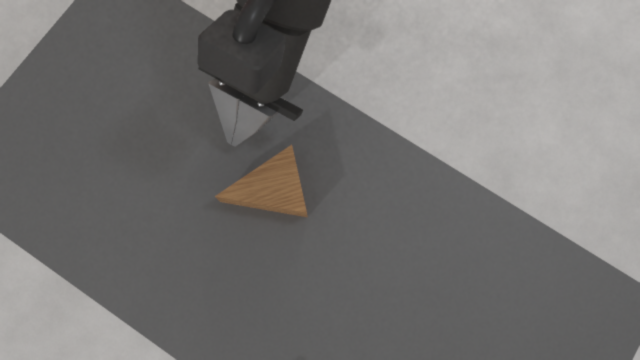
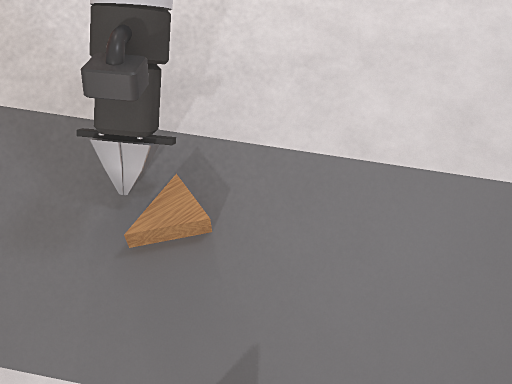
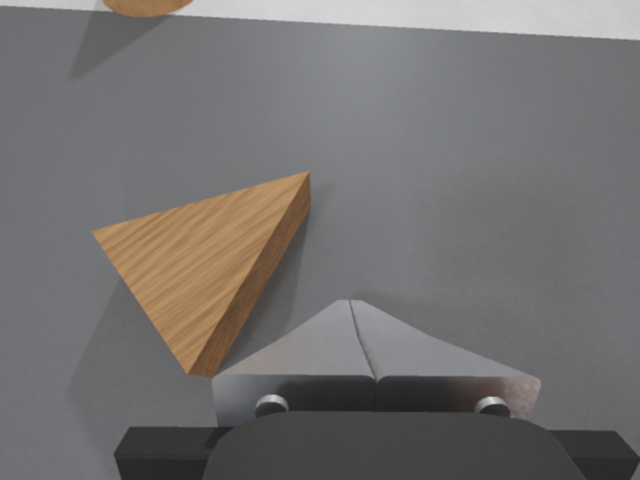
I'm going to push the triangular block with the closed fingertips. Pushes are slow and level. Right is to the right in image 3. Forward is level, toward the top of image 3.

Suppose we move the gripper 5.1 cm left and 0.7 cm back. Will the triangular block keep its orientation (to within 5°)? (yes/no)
no
